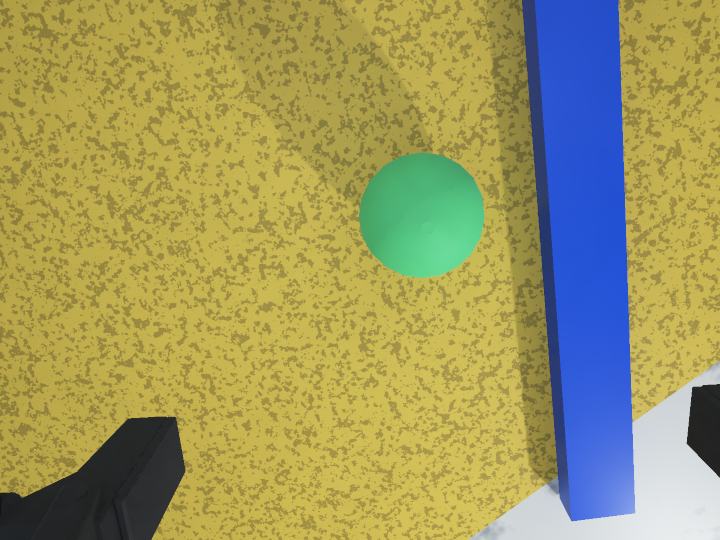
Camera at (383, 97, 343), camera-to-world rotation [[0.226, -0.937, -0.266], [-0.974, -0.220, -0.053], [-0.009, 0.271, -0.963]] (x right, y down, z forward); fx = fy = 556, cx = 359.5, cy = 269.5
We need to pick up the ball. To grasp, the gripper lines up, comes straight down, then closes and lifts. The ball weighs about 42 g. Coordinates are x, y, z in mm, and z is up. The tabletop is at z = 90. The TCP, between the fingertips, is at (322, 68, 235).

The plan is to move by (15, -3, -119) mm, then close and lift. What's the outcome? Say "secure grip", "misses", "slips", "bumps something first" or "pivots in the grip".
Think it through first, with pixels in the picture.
Open fingertips: (284, 251) and (548, 234)
Their height above the table: 26 mm
Way in: clear.
The fingers overlap it by 24 mm from their tips.
Width at the pads: 49 mm
Once gripped, the pads press on it about 15° from head-on.
Weight: about 42 g
Center of mass: (421, 215), 11 mm horizontally from the middle of where it's gripped
The pads can hold that.
Answer: secure grip
